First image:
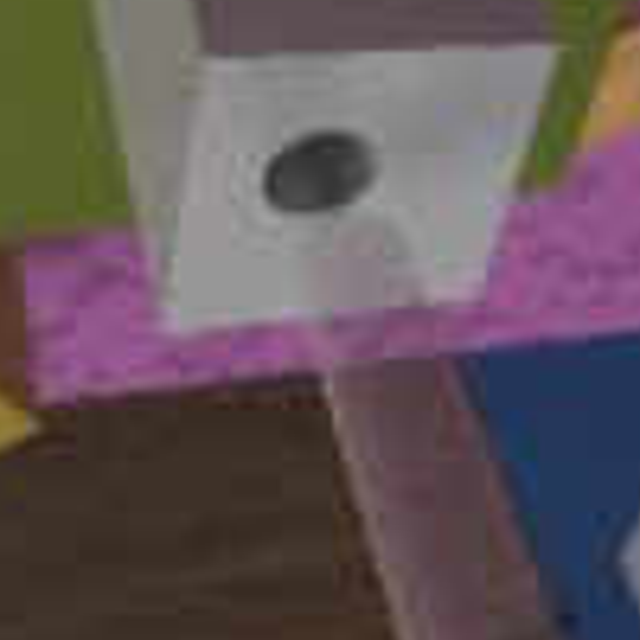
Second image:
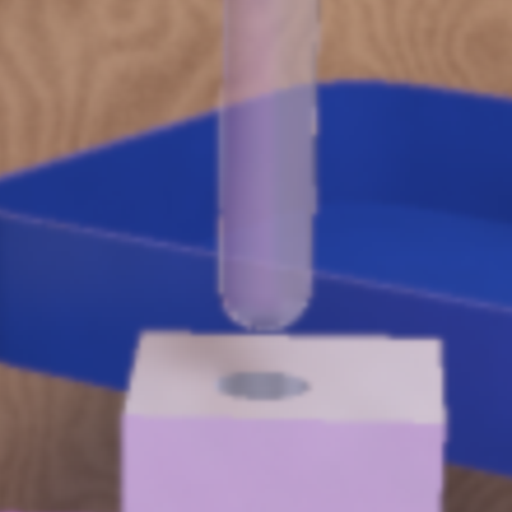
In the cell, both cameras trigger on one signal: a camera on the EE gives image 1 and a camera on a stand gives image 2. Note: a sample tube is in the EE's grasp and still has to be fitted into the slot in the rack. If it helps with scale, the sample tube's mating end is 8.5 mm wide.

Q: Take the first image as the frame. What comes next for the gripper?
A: It's lined up and straight, so push it straight in.

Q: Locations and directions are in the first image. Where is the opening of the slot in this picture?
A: (320, 174)

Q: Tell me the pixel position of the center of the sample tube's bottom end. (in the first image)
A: (339, 229)

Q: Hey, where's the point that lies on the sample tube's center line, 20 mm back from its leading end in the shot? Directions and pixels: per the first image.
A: (417, 456)

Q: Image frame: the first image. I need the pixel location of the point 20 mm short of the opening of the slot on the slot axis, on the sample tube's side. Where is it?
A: (391, 388)

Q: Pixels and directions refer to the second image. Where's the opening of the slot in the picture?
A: (261, 385)

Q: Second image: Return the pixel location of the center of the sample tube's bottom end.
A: (263, 327)

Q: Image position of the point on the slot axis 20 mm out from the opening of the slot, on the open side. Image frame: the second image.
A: (266, 173)

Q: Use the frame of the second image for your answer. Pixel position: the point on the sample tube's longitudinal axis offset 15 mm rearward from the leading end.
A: (267, 166)

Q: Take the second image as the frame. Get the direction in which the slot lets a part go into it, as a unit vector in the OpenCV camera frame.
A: [0.00, 0.91, 0.41]

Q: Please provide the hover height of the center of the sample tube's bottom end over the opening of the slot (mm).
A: 5.5

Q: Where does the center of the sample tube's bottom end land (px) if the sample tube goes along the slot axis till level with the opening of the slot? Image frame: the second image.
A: (262, 385)

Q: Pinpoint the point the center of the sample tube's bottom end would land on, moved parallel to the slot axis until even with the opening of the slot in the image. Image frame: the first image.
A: (321, 175)
